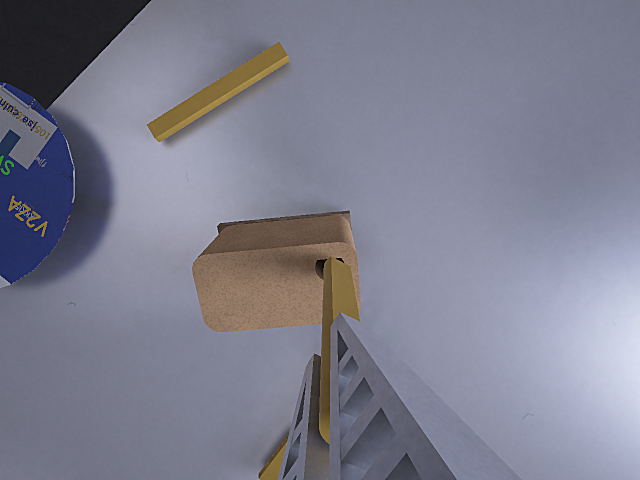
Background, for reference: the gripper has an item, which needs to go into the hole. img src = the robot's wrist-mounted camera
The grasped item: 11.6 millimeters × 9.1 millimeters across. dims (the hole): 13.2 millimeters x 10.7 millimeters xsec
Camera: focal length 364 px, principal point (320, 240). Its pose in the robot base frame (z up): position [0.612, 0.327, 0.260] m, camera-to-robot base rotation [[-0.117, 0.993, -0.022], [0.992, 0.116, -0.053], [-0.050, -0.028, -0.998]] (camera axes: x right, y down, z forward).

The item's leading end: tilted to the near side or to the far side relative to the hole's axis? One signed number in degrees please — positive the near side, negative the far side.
-3

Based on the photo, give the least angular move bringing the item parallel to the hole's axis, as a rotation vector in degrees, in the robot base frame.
[-1, 3, 0]

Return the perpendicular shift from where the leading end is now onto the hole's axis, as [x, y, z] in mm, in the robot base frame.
[1.0, -3.0, -0.2]

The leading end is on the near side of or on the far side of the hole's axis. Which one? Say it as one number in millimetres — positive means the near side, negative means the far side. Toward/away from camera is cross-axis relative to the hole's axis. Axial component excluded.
+1

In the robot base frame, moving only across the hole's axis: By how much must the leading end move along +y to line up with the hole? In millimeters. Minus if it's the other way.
-3

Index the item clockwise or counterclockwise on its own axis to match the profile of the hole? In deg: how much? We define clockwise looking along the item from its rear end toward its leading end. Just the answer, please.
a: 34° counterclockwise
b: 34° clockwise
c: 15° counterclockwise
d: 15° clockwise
a

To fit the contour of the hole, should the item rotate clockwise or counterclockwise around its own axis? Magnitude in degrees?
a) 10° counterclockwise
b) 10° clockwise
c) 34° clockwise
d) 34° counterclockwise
d

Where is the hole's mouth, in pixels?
(330, 267)

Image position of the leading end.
(337, 267)

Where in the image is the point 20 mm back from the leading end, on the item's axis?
(338, 285)

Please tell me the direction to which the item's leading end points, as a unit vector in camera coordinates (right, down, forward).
[0.02, -0.27, 0.96]

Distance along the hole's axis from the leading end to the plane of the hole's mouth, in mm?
2 mm

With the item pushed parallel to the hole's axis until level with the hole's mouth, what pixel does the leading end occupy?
(337, 266)

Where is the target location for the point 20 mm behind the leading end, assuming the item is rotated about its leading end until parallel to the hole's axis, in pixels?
(338, 288)
